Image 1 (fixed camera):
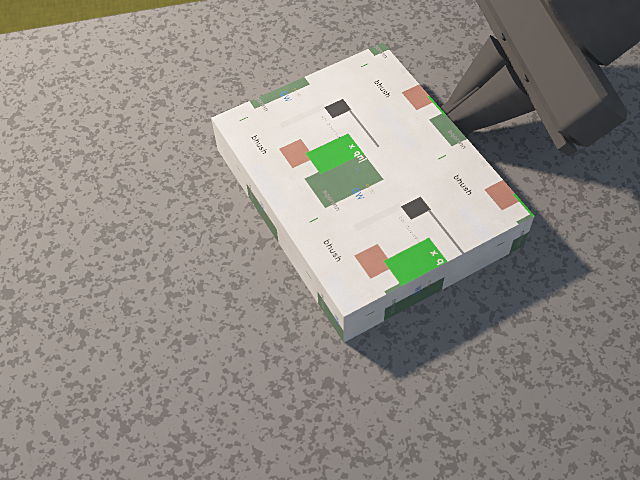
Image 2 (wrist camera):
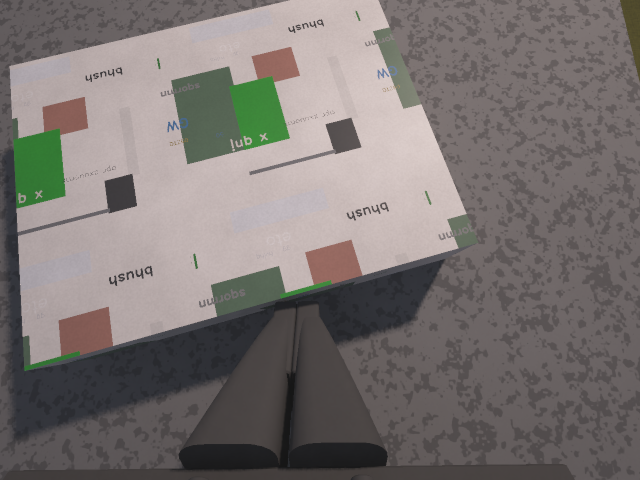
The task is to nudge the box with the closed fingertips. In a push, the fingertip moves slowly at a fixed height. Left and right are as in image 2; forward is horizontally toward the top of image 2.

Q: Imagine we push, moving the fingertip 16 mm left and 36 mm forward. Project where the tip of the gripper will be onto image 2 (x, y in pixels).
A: (259, 229)

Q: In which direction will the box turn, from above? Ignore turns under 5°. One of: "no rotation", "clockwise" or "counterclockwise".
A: no rotation
